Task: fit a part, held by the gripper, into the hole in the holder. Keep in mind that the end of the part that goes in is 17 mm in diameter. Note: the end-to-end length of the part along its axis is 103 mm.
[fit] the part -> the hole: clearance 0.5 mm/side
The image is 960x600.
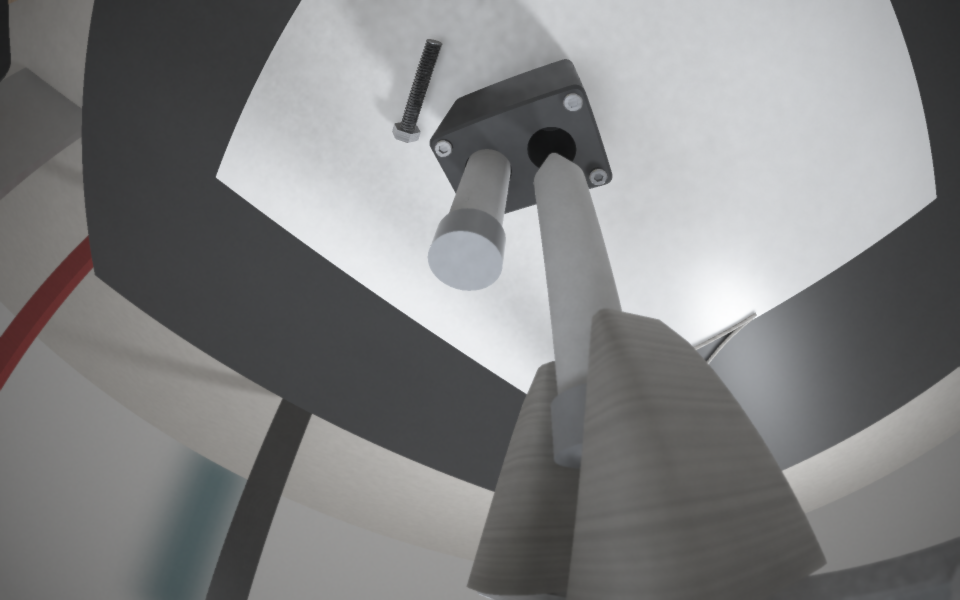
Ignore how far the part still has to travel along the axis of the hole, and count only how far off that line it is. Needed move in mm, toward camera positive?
0.9 mm
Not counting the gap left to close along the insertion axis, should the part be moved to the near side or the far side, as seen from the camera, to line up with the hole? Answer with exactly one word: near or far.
near
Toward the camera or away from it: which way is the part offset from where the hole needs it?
Away
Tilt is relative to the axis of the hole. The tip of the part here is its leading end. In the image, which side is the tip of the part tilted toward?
Left
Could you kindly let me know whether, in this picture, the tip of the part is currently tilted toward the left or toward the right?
The tip is tilted toward the left.
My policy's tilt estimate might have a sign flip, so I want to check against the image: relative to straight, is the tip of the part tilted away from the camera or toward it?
The tip is tilted toward the camera.
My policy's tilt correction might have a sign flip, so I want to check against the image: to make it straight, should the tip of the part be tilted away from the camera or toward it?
The tip should be tilted away from the camera.
